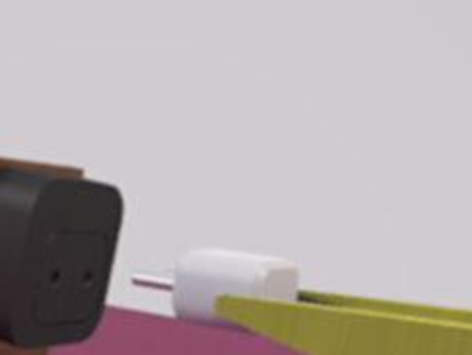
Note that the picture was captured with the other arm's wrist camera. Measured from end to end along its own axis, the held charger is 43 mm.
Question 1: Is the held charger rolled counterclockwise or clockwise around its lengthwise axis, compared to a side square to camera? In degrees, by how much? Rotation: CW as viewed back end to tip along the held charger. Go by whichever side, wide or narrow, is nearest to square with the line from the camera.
counterclockwise, 6°

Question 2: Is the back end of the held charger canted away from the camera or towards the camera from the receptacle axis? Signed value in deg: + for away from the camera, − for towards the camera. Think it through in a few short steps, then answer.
If it were straight, the held charger would be seen about 62° from end-on
It's seen about 62° from end-on
Its back end leans 62 - 62 = 0°
=> 0

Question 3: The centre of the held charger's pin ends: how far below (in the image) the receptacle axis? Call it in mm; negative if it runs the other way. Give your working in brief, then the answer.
Tip at [149, 276], receptacle at [72, 278]
Gap along the axis ≈ 27.5 mm
Pushed straight in, it lands at [76, 255]
Its miss has a component of 22.7 px up in the image
Scale that way ≈ 3.11 px/mm
Offset = 22.7 / 3.11 = 7.3 mm
=> -7.3

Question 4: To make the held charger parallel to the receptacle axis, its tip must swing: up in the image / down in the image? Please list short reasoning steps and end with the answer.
Tip at [149, 276]
30 mm back along its center line: [237, 291]
If it were straight, that would be at [235, 301]
The difference has a component of 10.3 px up in the image
At about 3.39 px/mm, that's 10.3 / 3.39 = 3.0 mm
Its back end leans asin(3.0 / 30) = 6° that way, so its tip points down in the image
=> up

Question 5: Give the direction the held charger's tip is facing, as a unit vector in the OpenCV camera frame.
[-0.86, -0.17, 0.49]
